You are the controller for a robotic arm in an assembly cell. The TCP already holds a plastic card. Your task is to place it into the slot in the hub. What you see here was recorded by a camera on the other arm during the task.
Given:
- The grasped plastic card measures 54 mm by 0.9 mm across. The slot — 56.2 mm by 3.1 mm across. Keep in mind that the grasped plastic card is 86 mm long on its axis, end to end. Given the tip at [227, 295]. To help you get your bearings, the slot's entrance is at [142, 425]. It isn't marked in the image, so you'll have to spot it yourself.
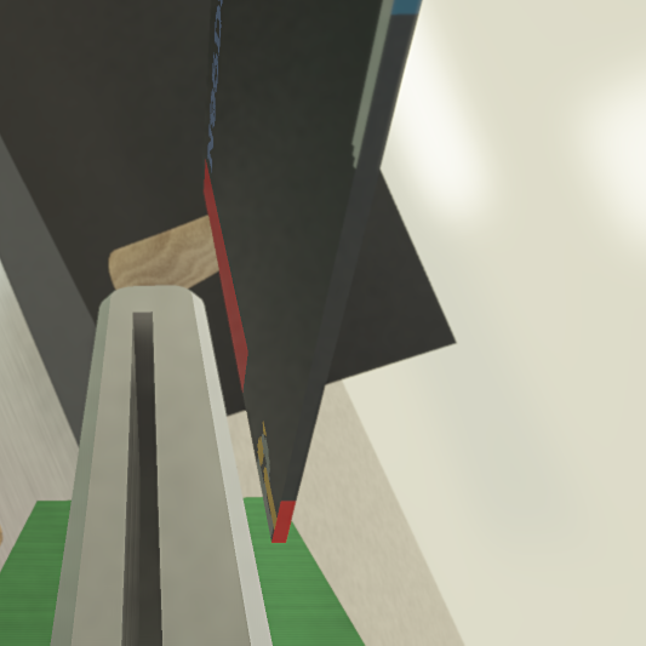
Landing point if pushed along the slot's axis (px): [222, 427]
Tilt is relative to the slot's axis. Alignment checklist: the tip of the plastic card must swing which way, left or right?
right
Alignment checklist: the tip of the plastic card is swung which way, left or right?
left
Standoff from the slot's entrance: 1.66 cm
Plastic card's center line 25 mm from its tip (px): [254, 17]
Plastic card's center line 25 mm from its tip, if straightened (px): [240, 12]
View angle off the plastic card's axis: 55°
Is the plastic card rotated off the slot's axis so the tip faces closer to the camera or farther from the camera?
Farther
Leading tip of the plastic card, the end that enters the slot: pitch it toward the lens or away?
Toward the lens
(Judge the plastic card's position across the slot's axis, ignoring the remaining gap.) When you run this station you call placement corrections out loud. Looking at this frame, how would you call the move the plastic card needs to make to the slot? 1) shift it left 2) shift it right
1
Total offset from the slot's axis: 0.91 cm
